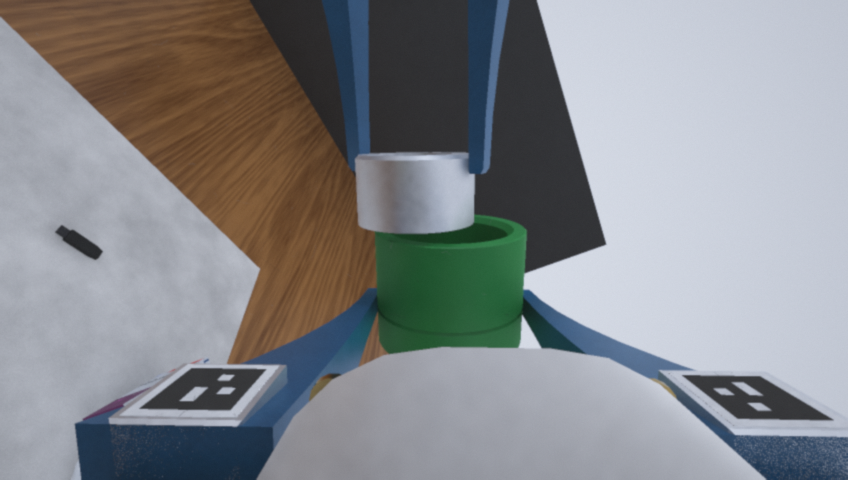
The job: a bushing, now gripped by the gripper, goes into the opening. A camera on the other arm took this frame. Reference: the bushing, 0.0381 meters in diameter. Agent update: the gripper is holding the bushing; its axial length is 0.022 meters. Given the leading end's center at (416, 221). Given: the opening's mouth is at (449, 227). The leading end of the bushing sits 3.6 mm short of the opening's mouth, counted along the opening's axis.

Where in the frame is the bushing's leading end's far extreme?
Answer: (418, 211)
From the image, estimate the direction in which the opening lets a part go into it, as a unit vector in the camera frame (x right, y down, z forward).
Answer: [0.01, 0.97, 0.25]
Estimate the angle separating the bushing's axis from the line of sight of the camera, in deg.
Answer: 79 degrees
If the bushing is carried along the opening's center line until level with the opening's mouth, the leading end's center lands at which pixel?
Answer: (416, 231)
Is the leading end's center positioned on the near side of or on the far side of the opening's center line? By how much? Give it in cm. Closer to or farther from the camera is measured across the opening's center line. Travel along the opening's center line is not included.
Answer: Near side, 0.64 cm
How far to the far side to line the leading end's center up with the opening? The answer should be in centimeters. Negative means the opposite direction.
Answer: +0.64
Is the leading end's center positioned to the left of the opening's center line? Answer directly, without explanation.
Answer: Yes
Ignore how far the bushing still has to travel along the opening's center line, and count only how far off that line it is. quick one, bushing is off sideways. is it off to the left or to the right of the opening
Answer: to the left
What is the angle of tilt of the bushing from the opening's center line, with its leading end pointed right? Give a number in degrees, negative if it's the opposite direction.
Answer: 0
